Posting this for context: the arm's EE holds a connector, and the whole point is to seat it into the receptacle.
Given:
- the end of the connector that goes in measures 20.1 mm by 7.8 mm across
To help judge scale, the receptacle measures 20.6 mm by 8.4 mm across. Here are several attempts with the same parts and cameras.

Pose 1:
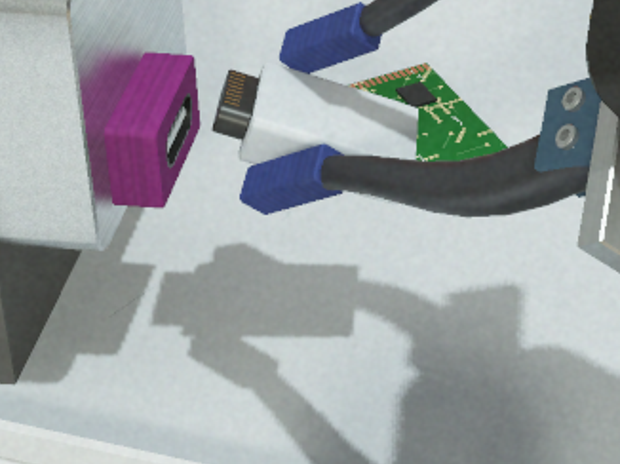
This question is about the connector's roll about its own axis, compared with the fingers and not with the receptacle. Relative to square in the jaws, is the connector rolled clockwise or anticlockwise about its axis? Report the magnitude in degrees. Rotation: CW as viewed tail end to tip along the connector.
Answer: 30° clockwise
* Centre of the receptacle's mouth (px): (179,130)
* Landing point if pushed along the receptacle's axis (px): (182,96)

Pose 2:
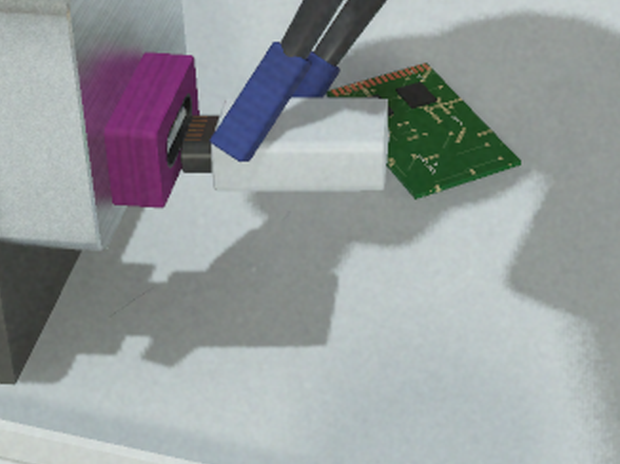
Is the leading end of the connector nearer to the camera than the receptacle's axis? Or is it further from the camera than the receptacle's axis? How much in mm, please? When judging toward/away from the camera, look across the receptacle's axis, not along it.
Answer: 2 mm further
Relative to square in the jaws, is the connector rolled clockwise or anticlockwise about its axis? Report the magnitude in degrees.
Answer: 26° anticlockwise
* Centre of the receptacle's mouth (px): (179,130)
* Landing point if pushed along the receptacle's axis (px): (180,143)

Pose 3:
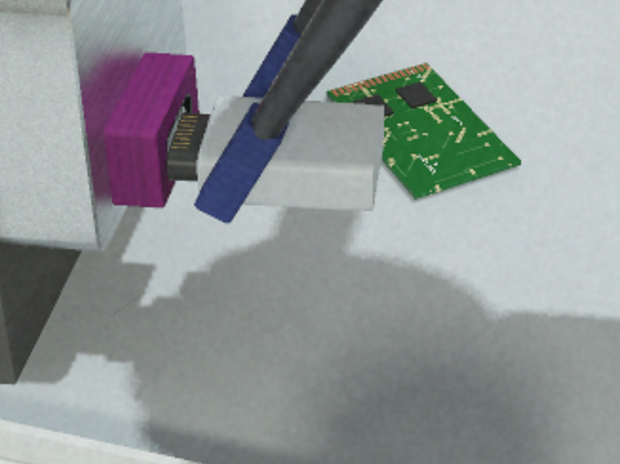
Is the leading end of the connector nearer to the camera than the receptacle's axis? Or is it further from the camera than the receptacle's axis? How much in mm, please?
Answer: 8 mm nearer
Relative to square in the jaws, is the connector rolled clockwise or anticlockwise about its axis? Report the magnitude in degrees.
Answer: 0°
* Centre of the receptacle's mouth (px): (179,130)
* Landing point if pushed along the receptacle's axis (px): (168,145)

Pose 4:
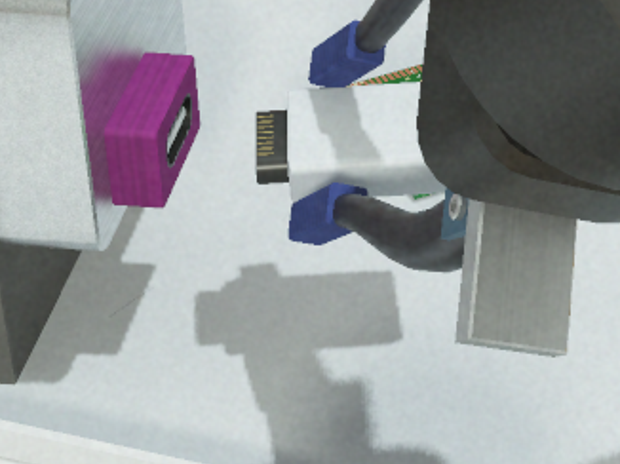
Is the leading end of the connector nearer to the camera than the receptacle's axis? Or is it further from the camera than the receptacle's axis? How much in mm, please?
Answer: 0 mm
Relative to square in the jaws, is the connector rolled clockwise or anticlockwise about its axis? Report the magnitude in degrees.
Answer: 30° clockwise
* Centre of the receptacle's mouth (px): (179,130)
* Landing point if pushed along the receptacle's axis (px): (178,142)
